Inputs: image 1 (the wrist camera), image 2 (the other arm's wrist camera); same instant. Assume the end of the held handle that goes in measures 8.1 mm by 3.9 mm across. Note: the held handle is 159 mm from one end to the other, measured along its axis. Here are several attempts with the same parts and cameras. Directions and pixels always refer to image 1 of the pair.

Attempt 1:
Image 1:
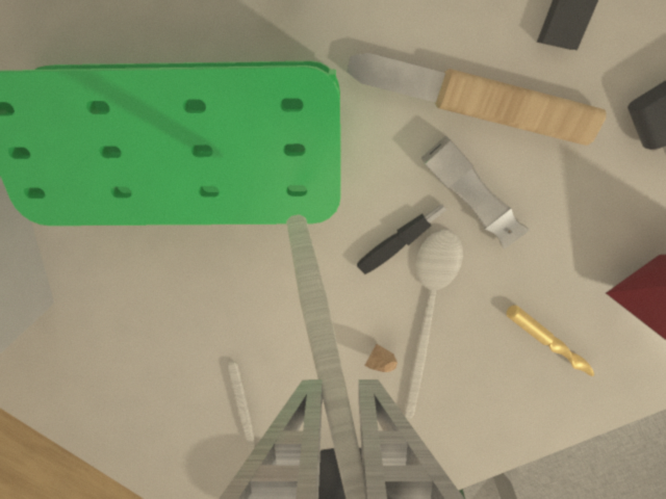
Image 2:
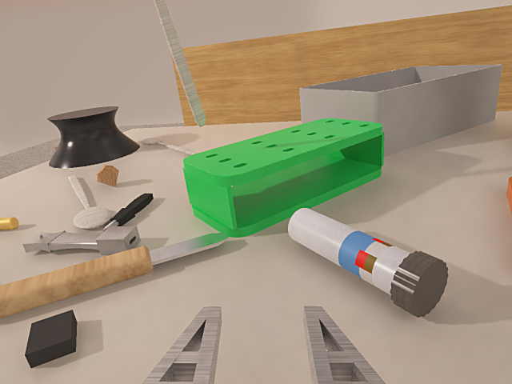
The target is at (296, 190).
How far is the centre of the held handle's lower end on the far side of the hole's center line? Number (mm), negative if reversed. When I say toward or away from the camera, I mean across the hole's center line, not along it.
3.6
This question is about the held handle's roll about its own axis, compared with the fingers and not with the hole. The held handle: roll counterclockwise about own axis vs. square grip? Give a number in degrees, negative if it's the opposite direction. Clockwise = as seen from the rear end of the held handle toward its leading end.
6.8
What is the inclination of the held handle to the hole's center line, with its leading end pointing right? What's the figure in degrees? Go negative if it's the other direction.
-10.1
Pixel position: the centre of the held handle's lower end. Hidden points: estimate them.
(295, 217)
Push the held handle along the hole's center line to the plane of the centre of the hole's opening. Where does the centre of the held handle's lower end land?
(300, 199)
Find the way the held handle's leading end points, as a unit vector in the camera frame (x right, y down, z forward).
[-0.17, -0.46, 0.87]
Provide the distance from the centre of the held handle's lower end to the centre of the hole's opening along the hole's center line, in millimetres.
21.6

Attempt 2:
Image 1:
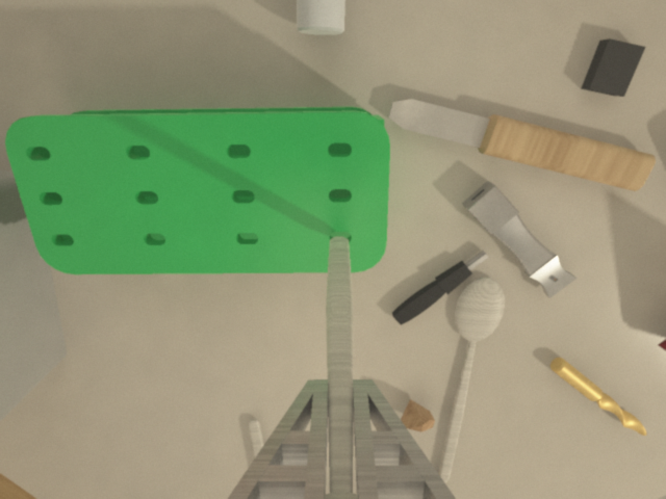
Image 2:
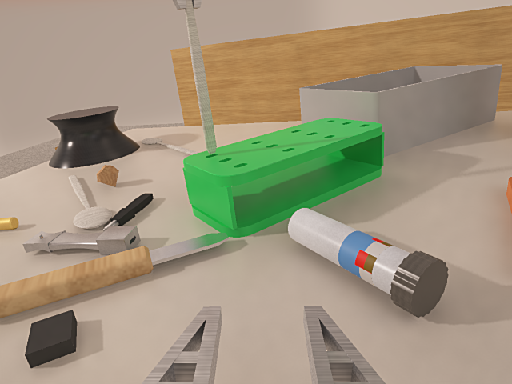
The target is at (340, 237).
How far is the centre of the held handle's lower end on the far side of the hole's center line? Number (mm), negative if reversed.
-0.2
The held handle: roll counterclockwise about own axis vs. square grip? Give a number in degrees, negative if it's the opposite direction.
0.0
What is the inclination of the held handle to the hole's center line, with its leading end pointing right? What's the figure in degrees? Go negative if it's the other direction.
0.0
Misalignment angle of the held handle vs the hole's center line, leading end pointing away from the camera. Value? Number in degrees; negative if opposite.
0.3
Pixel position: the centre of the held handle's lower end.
(339, 239)
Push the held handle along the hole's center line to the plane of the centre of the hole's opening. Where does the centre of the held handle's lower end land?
(338, 237)
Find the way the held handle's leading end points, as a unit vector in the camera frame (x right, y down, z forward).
[0.01, -0.37, 0.93]
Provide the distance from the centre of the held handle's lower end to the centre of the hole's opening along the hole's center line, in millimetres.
2.0

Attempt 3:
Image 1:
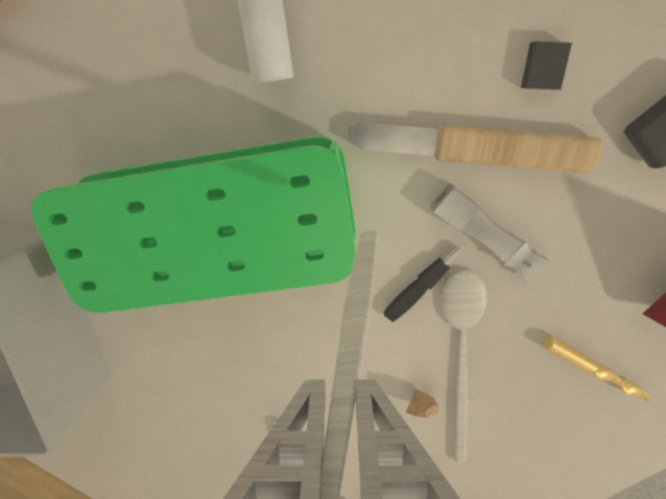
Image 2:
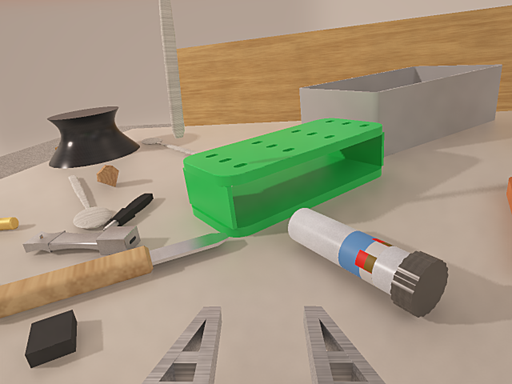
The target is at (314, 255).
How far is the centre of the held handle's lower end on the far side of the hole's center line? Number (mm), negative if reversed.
-21.9
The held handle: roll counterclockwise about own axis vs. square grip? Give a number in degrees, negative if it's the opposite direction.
14.3
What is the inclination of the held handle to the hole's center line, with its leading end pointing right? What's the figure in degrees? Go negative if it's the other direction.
5.3
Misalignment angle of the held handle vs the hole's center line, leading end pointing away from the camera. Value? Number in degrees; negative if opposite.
-1.5
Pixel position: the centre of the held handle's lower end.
(369, 232)
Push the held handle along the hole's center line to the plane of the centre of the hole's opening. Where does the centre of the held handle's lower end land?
(367, 216)
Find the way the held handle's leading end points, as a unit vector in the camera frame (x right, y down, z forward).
[0.14, -0.40, 0.91]
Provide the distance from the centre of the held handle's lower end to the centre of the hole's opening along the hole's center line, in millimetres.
21.7
